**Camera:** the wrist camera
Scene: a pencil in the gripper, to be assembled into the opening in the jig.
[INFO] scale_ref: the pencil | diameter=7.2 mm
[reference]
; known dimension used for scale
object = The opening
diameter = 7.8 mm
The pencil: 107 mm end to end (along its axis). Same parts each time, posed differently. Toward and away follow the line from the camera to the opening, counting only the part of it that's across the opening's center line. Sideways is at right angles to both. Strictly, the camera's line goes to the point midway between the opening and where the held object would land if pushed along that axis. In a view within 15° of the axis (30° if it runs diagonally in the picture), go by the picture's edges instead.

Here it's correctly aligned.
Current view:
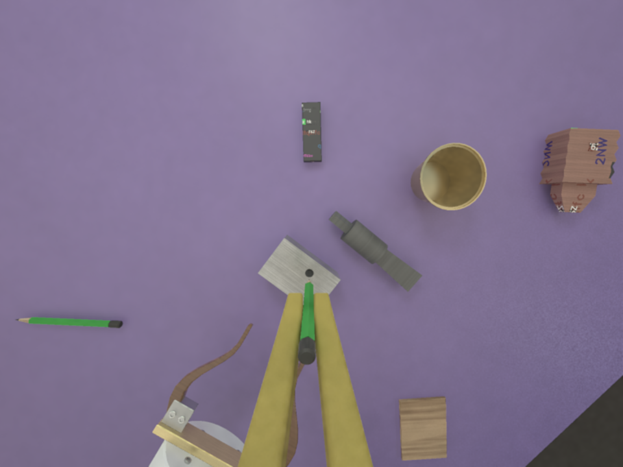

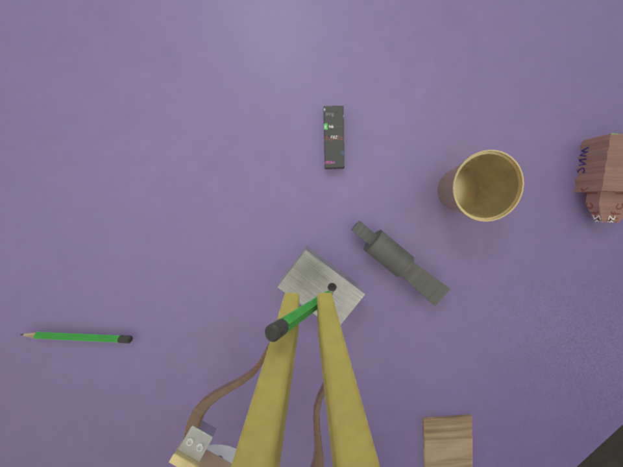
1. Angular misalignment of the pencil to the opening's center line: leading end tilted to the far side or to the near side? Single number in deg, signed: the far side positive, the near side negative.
13.9

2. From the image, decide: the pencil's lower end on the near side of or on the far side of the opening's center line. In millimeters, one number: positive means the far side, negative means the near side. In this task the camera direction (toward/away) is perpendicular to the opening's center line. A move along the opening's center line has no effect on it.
0.0

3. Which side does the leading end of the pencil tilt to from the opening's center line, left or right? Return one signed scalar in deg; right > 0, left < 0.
15.6

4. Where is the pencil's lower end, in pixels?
(333, 291)

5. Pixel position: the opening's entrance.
(332, 287)

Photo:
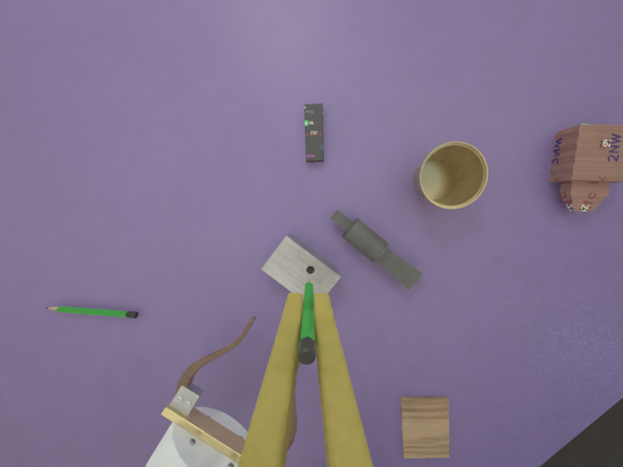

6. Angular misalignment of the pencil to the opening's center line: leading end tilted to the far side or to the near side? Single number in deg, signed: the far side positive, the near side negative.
1.0

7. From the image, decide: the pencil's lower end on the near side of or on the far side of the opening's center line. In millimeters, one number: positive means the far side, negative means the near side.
0.7

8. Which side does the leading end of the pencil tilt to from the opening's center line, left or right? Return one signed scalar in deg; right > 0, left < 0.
-3.5

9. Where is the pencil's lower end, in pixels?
(309, 280)

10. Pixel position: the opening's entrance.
(310, 269)

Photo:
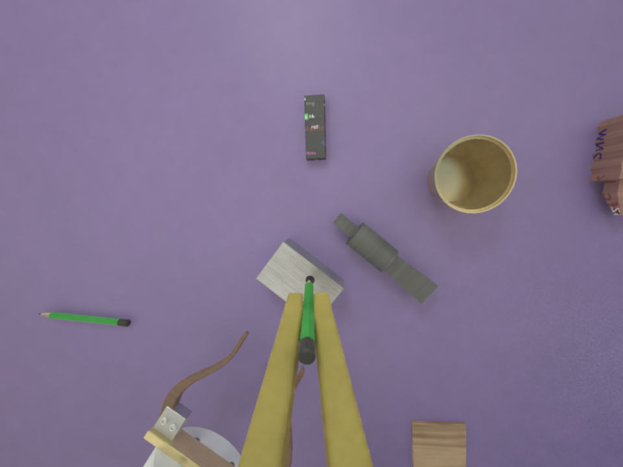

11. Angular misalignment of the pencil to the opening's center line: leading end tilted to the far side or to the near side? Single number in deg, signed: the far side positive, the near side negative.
2.7

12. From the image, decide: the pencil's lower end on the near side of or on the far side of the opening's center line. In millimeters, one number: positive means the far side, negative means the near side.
-1.4

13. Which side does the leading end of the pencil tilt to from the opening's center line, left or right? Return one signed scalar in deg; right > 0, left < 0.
-5.7

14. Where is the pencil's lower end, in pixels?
(309, 280)

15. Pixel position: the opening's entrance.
(310, 280)

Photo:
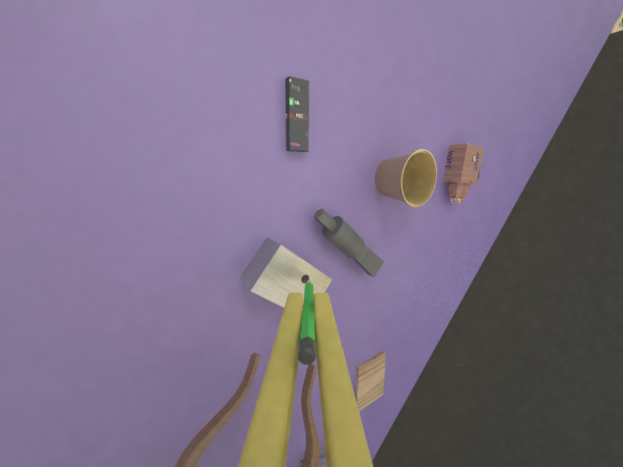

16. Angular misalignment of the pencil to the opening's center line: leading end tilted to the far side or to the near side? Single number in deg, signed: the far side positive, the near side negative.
30.5

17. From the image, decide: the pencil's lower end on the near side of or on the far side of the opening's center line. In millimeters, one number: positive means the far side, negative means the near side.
1.4

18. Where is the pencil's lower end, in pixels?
(309, 280)

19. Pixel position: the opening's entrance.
(305, 279)

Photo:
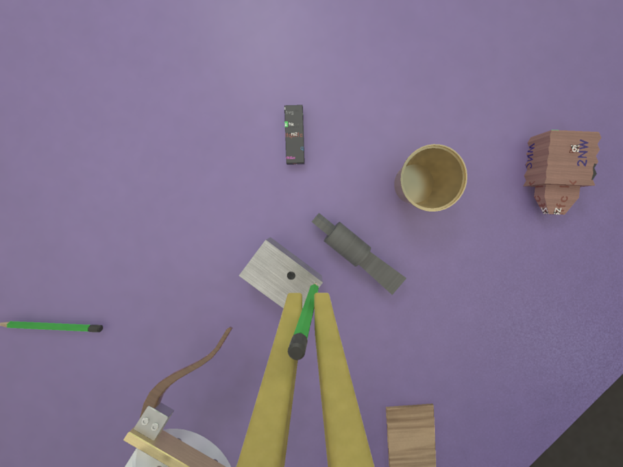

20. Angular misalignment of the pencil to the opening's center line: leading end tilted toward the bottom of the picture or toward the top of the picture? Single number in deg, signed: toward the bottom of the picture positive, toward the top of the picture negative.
0.5

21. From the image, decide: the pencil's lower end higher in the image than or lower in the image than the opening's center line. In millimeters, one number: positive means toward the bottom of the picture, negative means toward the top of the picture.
1.3

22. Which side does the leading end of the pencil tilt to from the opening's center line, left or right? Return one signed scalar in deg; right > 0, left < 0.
5.3

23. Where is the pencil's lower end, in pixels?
(316, 282)

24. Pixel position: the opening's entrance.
(291, 275)

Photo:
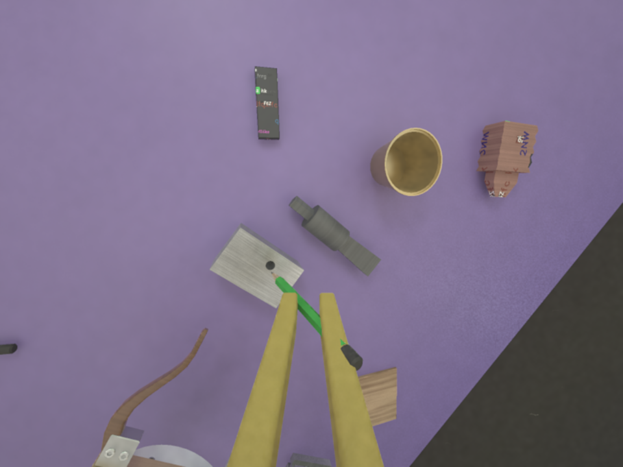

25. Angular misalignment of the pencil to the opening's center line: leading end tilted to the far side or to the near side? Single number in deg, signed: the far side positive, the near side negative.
-8.5

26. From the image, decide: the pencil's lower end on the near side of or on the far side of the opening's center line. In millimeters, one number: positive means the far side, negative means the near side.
2.7

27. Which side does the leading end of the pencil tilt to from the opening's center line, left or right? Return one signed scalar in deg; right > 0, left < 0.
-12.9

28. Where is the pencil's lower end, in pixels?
(271, 272)

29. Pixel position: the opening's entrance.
(270, 265)

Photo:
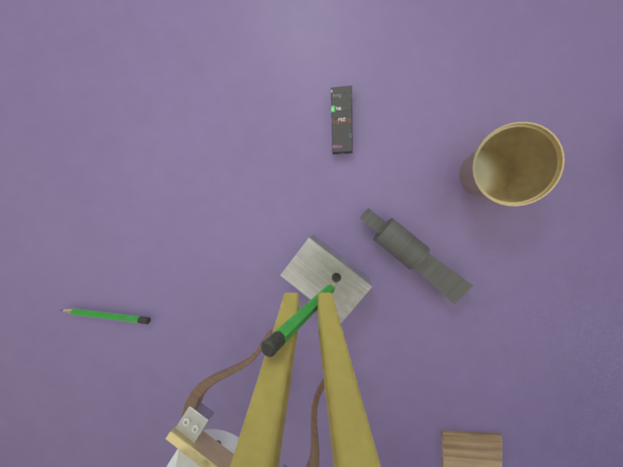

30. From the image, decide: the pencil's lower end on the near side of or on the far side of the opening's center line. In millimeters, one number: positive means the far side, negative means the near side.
4.4

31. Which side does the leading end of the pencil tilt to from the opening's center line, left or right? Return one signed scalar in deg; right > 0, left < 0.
12.8

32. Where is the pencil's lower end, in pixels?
(336, 282)

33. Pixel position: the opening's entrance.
(336, 277)
